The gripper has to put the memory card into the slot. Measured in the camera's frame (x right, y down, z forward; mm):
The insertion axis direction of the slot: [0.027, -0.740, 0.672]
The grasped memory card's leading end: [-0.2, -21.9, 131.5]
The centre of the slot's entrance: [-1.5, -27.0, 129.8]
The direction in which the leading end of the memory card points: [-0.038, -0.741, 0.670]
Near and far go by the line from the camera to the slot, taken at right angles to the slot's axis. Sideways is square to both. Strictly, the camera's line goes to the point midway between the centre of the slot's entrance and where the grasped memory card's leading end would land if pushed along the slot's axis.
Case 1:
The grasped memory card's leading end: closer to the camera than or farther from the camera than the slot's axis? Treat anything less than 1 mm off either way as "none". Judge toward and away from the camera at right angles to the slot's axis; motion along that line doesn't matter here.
Farther
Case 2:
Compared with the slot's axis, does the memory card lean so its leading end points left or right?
Left
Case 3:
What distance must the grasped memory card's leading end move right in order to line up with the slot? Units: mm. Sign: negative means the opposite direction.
-1.6
